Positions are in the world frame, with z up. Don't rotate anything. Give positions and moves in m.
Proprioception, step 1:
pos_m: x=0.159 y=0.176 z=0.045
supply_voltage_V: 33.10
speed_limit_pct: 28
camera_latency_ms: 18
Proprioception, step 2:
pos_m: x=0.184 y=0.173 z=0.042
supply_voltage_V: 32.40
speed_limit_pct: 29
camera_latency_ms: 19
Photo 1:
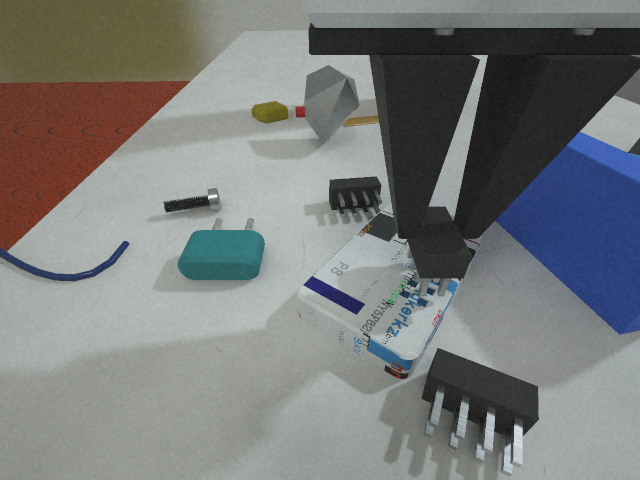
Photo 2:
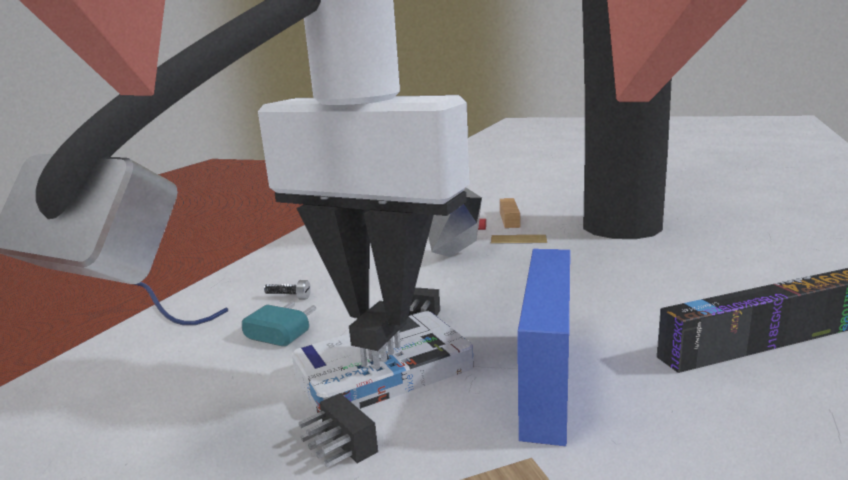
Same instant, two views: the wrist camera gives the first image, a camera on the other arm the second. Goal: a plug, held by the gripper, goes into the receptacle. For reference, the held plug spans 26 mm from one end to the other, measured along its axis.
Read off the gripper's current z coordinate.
0.042 m
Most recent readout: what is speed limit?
29%
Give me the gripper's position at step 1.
x=0.159 y=0.176 z=0.045
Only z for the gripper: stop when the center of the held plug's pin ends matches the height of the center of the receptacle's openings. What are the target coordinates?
x=0.184 y=0.173 z=0.038
